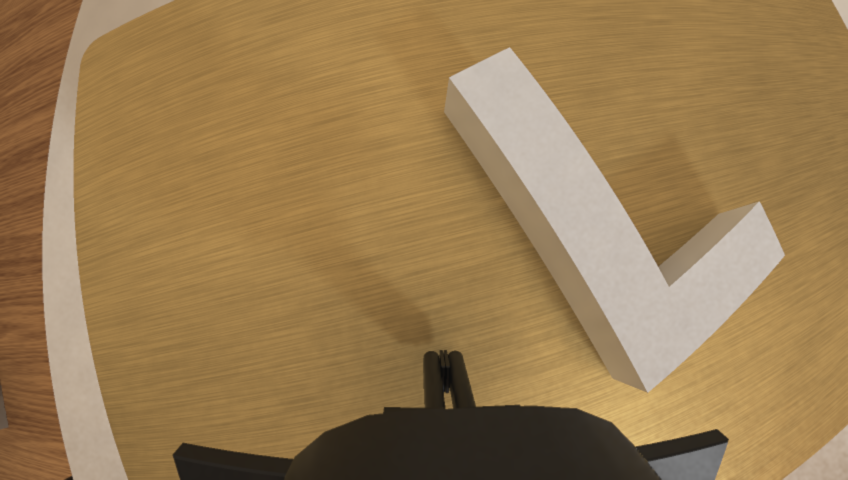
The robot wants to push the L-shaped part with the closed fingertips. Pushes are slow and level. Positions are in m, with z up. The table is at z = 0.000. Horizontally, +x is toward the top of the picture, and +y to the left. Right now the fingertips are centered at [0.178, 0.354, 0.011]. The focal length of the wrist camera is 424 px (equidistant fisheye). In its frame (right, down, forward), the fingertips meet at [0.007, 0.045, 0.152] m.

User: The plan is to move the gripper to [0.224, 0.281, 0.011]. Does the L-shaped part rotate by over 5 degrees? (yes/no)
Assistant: no
